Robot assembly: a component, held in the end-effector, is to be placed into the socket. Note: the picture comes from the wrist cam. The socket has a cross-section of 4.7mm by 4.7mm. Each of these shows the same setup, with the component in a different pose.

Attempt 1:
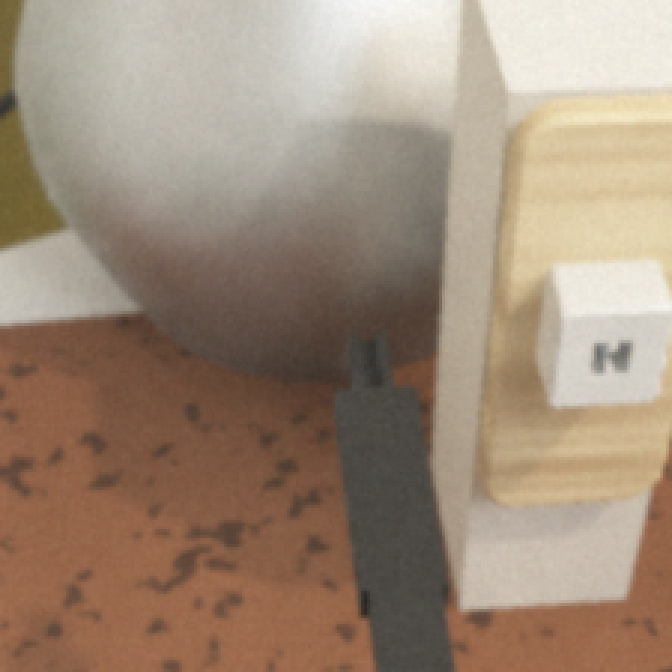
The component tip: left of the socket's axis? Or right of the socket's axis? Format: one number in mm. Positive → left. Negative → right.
26.8

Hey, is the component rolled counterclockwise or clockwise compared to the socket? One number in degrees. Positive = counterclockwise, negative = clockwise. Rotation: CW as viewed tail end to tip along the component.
0

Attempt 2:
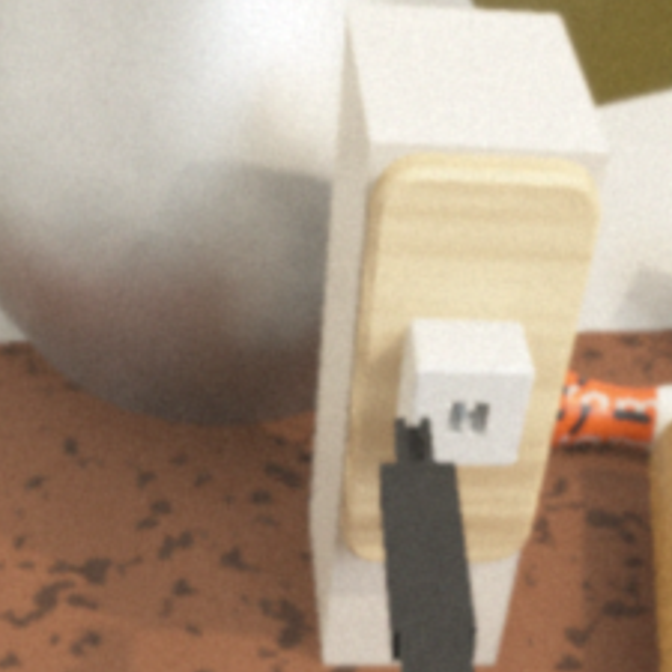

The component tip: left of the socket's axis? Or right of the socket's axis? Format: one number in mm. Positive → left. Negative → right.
6.8

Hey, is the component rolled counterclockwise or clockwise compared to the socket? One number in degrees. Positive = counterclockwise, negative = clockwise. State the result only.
5

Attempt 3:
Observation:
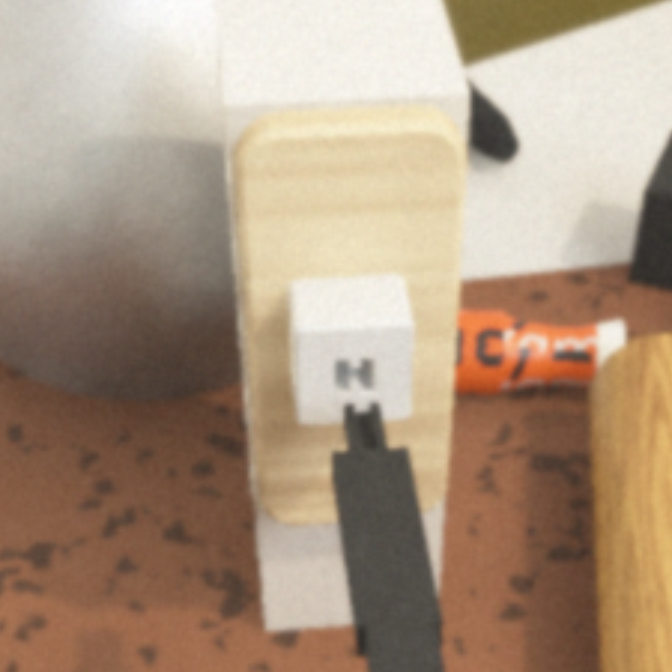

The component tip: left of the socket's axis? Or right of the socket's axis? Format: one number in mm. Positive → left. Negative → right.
0.0

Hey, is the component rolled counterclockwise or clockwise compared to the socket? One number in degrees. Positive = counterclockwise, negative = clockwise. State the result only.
0

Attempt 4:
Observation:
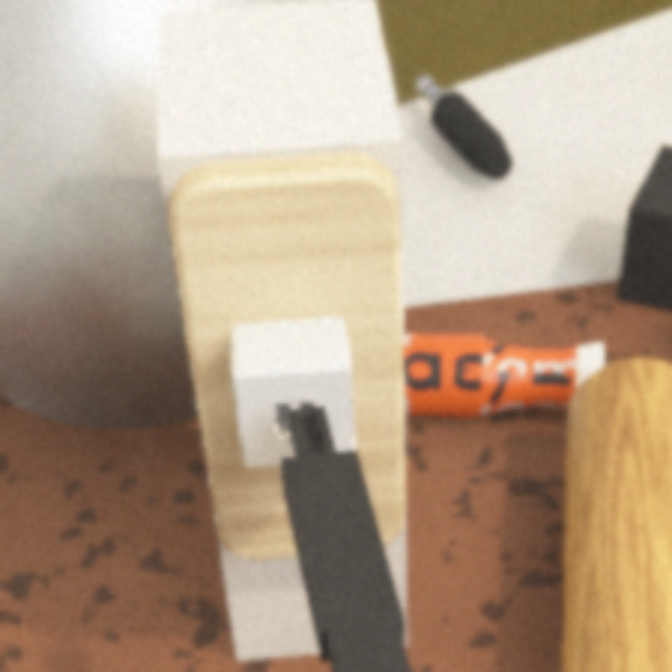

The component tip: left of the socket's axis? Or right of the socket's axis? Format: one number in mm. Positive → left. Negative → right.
-1.3

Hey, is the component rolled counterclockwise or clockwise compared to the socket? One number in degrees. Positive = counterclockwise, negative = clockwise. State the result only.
-2

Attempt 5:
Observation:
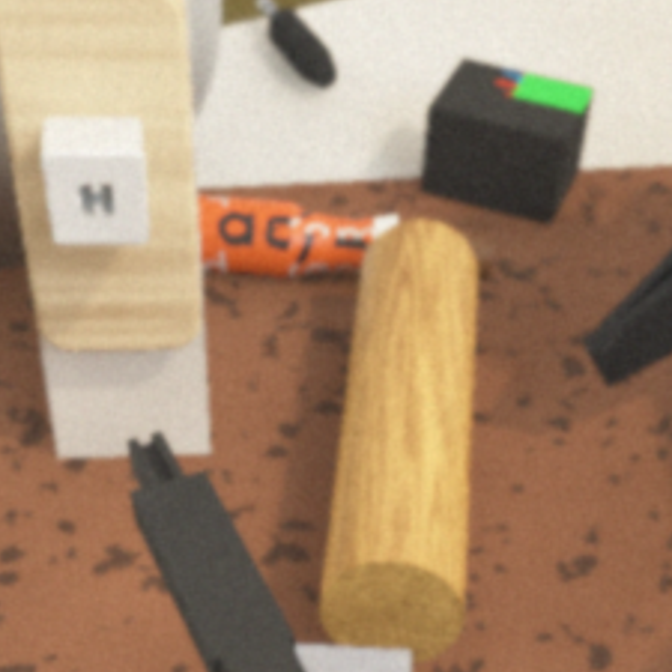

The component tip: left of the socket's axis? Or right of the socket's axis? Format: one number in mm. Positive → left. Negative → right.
-5.7

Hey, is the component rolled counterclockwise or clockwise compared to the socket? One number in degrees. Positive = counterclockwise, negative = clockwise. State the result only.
3

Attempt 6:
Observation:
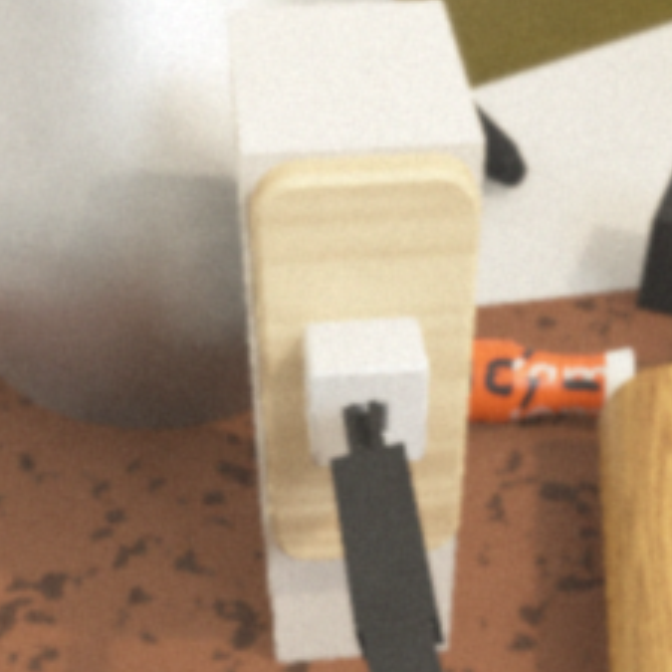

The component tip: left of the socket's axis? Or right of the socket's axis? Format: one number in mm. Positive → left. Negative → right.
0.8

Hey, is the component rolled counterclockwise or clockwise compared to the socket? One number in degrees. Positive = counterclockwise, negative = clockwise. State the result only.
12

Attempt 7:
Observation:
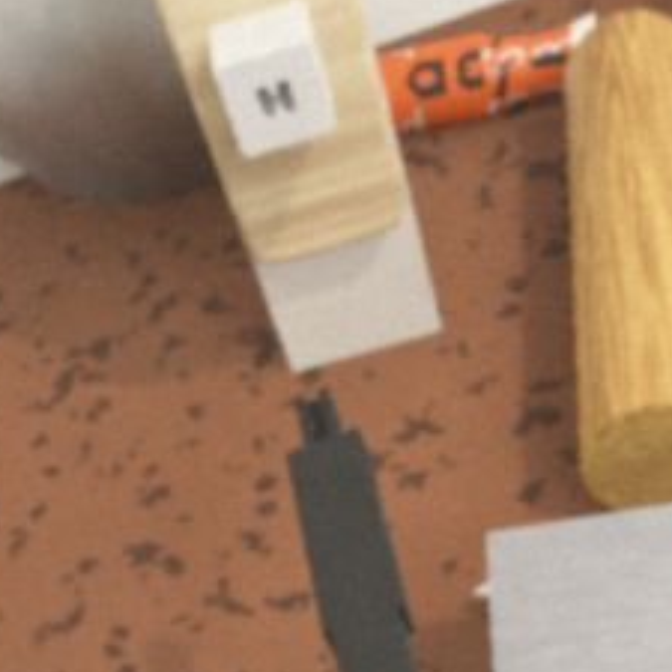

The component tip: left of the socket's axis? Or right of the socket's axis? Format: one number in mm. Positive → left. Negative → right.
1.2

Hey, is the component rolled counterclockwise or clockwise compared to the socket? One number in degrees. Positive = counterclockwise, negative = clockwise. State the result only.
3

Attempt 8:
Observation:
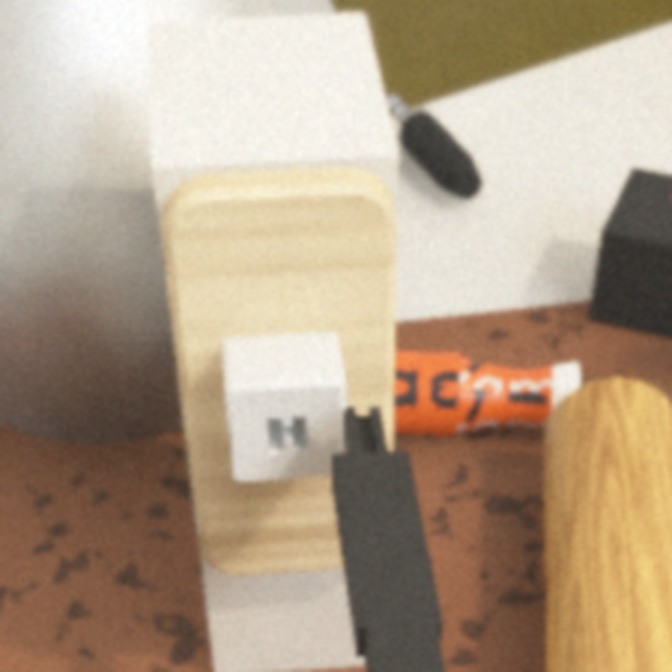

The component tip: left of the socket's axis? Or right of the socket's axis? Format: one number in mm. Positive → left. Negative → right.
-8.8

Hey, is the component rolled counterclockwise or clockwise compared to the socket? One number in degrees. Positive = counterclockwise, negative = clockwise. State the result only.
-3
